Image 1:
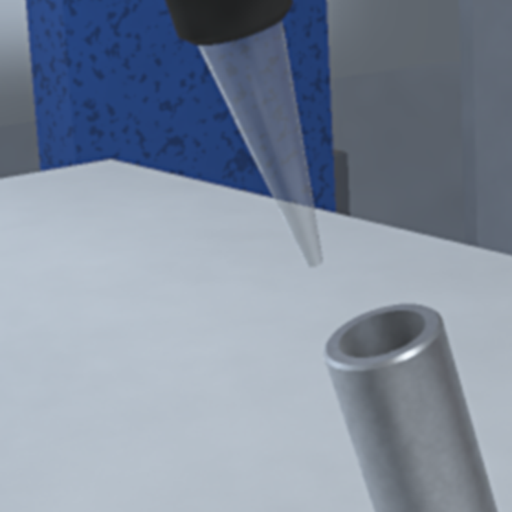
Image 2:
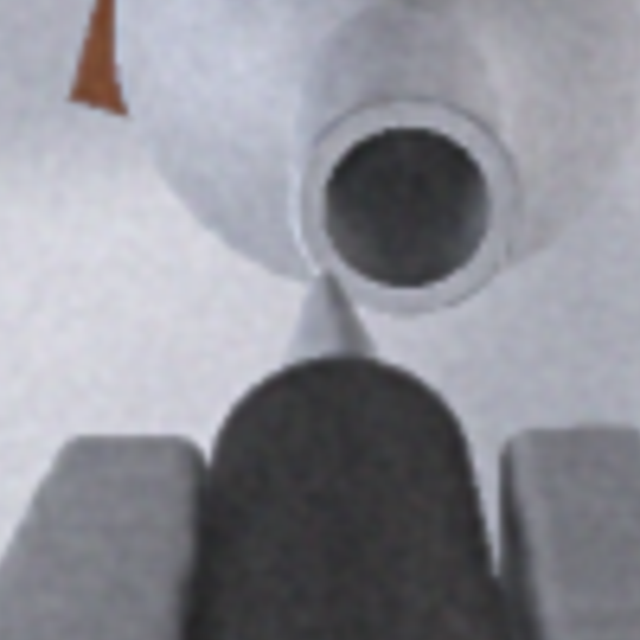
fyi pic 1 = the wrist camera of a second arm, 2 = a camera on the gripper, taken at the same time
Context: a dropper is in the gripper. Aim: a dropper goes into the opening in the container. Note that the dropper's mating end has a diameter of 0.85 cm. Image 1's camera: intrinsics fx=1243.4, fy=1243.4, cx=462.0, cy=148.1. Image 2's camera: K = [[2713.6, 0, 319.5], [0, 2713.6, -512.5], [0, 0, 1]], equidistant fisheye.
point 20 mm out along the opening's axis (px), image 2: x=417, y=310
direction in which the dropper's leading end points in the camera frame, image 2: [-0.02, -0.02, 1.00]
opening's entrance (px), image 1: x=381, y=333
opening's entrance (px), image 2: x=406, y=207
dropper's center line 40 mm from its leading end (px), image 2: x=350, y=593
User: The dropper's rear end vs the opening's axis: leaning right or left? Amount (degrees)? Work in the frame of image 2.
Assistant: right, 2°
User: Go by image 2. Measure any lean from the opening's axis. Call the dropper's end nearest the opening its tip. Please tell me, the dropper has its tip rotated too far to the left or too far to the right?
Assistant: Too far to the left.
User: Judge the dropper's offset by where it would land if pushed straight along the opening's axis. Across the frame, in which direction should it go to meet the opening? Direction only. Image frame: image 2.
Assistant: right
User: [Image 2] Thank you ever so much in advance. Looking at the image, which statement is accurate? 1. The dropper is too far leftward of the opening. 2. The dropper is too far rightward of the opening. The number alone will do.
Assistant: 1
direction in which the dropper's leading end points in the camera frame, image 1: [0.24, 0.90, 0.37]
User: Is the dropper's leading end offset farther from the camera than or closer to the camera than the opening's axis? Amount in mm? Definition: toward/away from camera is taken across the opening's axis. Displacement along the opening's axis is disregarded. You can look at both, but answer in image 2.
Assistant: farther, 2 mm
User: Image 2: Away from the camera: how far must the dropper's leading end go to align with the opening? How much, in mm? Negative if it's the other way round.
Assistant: -2
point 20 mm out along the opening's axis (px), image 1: x=329, y=161
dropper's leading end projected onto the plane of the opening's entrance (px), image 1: x=339, y=336
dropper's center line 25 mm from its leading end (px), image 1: x=243, y=41
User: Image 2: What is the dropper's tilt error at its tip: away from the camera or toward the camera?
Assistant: The tip is off by 2° toward the camera.
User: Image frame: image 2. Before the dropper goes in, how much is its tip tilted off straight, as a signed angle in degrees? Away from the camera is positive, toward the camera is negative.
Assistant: -2°
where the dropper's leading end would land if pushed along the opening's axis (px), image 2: x=325, y=242
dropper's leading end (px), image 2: x=324, y=286
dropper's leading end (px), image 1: x=315, y=263
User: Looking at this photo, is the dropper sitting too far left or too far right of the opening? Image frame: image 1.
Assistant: It's sitting too far left.
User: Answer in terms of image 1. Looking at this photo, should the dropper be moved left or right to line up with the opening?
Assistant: It should be moved right.
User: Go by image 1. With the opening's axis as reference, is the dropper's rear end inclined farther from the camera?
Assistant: no
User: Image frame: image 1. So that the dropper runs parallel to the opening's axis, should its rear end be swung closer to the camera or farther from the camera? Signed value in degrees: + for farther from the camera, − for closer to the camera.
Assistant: 2
